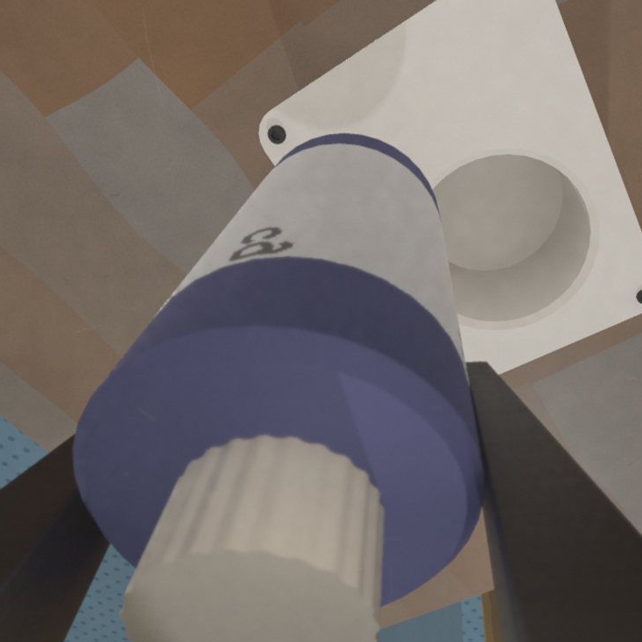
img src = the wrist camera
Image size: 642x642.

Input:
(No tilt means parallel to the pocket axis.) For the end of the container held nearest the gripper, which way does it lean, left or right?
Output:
right
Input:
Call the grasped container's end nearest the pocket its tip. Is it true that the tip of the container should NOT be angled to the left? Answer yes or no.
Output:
yes
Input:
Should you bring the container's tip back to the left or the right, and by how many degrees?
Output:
The right, 2°
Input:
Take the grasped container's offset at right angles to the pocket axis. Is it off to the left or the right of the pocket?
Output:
left
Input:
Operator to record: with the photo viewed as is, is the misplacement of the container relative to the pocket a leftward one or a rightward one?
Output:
Leftward
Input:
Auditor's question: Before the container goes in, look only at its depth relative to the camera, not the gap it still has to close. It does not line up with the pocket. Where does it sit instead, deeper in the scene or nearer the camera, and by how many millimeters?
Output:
Nearer the camera, 17 mm
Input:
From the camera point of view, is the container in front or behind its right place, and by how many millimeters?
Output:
In front, 17 mm
